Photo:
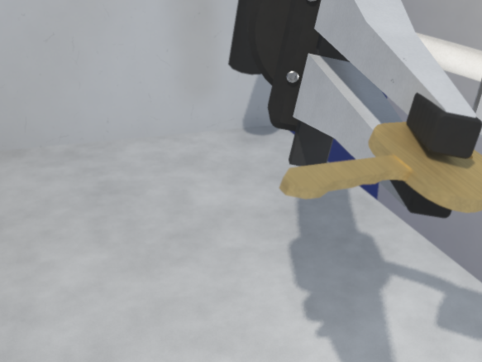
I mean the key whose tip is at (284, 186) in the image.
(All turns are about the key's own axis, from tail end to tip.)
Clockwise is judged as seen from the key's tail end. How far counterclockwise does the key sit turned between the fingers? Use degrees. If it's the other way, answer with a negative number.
10

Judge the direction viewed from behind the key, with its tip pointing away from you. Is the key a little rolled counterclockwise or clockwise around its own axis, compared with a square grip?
counterclockwise
